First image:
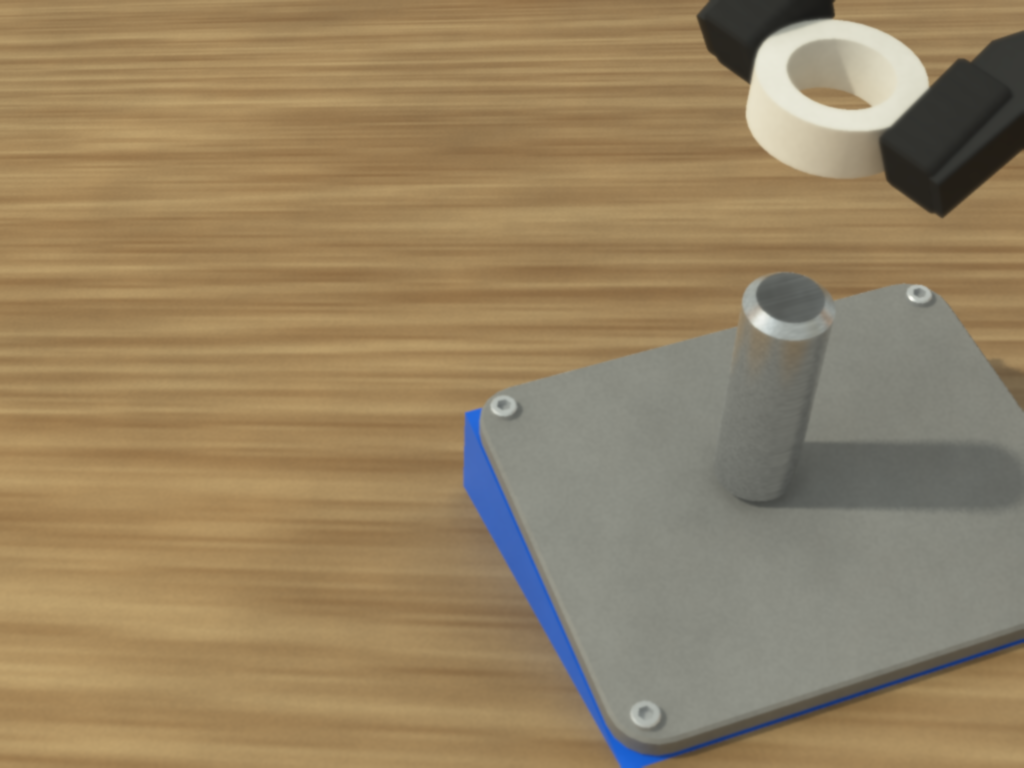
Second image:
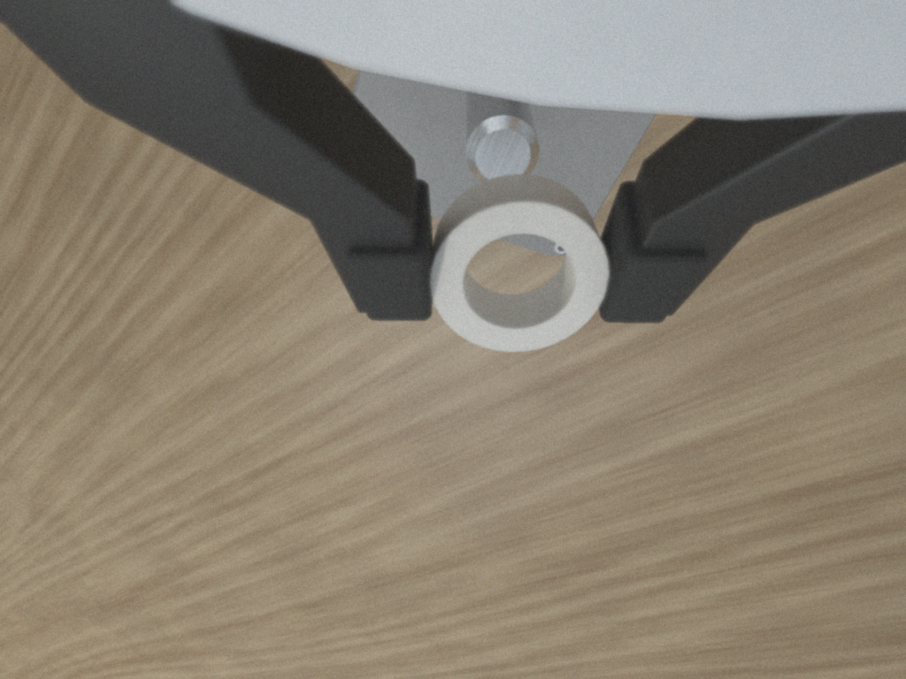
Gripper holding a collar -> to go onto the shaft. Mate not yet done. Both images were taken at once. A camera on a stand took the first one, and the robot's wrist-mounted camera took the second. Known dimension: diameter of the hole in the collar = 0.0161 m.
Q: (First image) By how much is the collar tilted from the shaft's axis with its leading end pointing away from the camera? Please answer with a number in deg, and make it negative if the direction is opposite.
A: -1.4
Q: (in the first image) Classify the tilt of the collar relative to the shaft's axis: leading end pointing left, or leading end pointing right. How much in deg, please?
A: 1.5° left
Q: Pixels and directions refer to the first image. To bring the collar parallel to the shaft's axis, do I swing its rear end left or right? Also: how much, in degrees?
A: 1.5° left
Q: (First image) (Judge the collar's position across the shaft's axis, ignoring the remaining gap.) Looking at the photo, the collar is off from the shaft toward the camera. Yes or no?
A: No
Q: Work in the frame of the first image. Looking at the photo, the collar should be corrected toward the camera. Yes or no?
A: Yes
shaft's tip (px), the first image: [790, 297]
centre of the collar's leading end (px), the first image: [829, 122]
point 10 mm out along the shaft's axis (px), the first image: [799, 255]
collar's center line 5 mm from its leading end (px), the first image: [836, 96]
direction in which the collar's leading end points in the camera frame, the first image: [-0.05, 0.65, 0.76]
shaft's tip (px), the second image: [502, 156]
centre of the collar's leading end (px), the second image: [514, 251]
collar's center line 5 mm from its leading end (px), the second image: [516, 268]
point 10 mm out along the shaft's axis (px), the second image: [505, 177]
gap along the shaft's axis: 37.8 mm
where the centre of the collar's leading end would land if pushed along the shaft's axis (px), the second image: [502, 152]
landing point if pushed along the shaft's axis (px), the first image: [793, 294]
